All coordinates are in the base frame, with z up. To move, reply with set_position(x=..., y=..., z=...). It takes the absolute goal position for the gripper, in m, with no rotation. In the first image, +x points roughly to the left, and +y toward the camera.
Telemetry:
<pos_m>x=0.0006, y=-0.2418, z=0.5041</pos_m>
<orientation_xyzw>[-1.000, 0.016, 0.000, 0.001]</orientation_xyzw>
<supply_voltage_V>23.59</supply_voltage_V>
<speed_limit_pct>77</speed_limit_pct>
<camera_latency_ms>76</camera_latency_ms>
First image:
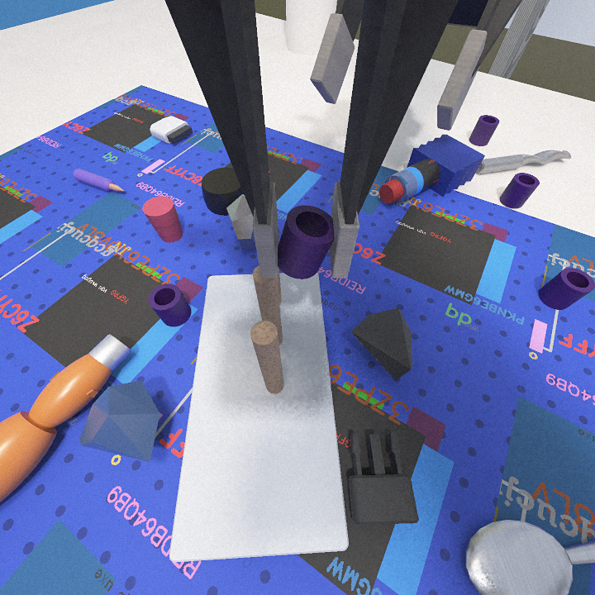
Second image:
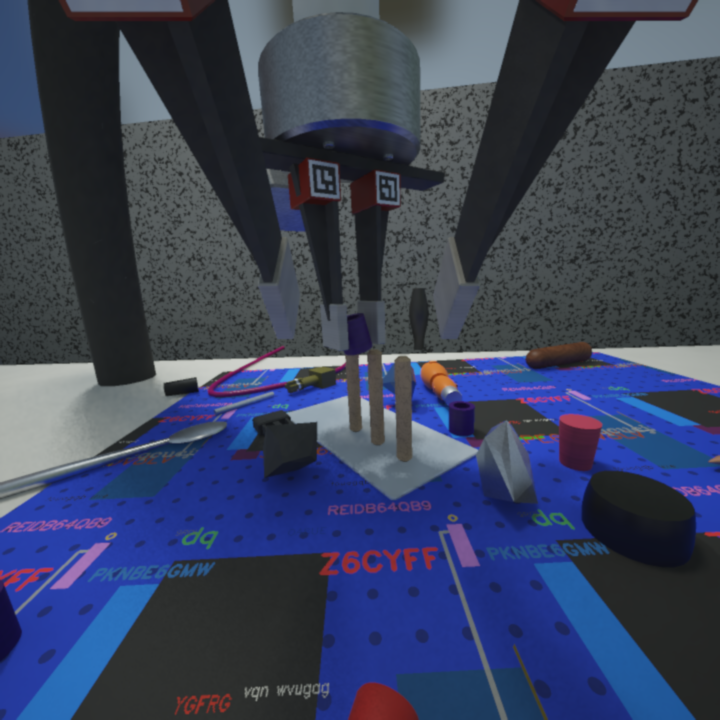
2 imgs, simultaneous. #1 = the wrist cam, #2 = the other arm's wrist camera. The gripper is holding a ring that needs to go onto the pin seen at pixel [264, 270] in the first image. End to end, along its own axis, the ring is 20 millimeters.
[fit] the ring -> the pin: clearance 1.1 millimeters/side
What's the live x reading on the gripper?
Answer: 0.0006

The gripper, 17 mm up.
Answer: set_position(x=0.0006, y=-0.2418, z=0.5211)
